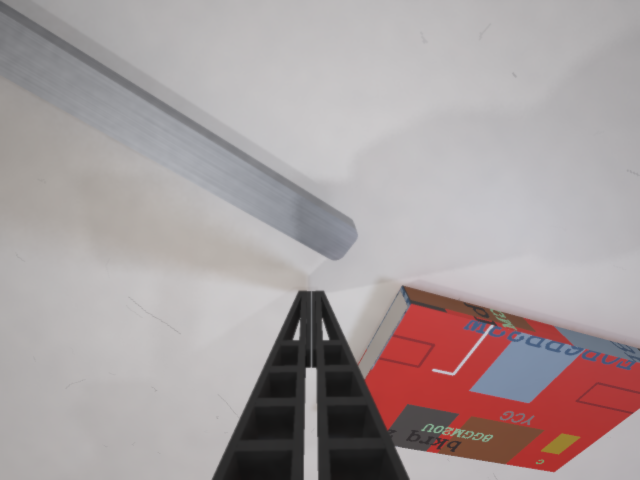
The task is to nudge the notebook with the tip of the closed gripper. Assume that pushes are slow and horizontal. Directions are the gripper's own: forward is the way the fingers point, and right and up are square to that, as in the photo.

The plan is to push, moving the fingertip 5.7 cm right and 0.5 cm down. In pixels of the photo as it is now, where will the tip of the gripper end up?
(453, 309)

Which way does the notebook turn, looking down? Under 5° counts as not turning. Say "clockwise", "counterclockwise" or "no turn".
clockwise
